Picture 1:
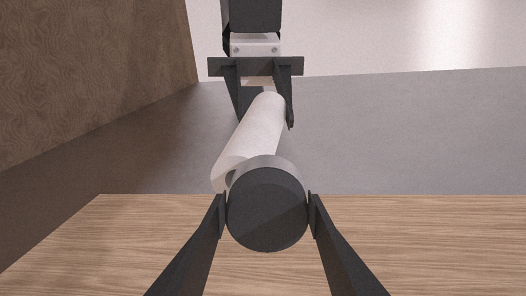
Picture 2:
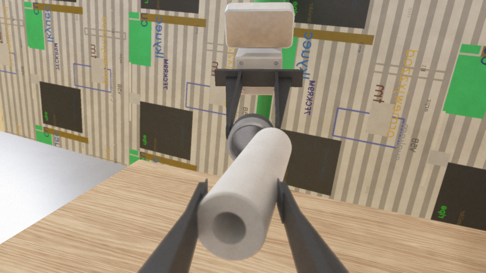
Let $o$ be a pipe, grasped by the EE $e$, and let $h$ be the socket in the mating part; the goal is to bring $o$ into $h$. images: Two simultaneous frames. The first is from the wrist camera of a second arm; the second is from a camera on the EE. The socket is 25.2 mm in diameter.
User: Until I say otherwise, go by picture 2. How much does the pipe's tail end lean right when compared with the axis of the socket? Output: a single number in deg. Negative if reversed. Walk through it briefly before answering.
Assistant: Leading end at (271, 147)
50 mm back along its center line: (256, 175)
If it were straight, that would be at (272, 183)
The difference has a component of 16.0 px left
At about 2.17 px/mm, that's 16.0 / 2.17 = 7.4 mm
Its tail end leans asin(7.4 / 50) = 9° that way, so its leading end points right
Answer: -9
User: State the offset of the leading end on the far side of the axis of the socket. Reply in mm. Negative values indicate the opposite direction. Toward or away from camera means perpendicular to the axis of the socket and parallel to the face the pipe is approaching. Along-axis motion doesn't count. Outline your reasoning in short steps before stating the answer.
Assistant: Picture 2: leading end at (271, 147), socket at (251, 145)
Picture 1: leading end at (237, 180), socket at (267, 188)
Let g be the gap along the axis, d the offset away from picture 2's camera, and s the offset to the right in picture 2
s ≈ 12.5 mm
In picture 2 it looks -1.1 mm out along the axis: 0.34 g + 0.94 d - 0.09 s = -1.1
In picture 1 it looks 3.0 mm out along the axis: 0.45 g - 0.89 d - 0.05 s = 3.0
Solving: g = 4.7 mm, d = -1.7 mm
Answer: -1.7
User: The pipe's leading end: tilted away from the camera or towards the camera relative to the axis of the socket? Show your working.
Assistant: If it were straight, the pipe would be seen about 20° from end-on
It's seen about 17° from end-on
Its tail end leans 20 - 17 = 3° towards the camera, so its leading end points away from the camera
Answer: away
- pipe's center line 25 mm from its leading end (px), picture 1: (248, 155)
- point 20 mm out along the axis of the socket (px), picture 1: (267, 168)
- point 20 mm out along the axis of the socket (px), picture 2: (249, 157)
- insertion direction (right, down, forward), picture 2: [0.07, -0.30, 0.95]
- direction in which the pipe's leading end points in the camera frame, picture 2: [0.22, -0.23, 0.95]
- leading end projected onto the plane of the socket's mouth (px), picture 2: (271, 144)
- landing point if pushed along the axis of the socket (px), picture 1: (236, 185)
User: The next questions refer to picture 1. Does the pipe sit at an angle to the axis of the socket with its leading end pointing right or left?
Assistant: left
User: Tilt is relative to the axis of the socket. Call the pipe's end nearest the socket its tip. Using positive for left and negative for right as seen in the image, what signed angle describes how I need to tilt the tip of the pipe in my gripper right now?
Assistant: -8°
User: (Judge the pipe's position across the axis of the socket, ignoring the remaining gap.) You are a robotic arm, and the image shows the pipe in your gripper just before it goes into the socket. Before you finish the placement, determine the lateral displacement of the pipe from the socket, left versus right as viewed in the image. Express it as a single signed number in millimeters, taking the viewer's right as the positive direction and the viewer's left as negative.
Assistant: -12.6 mm
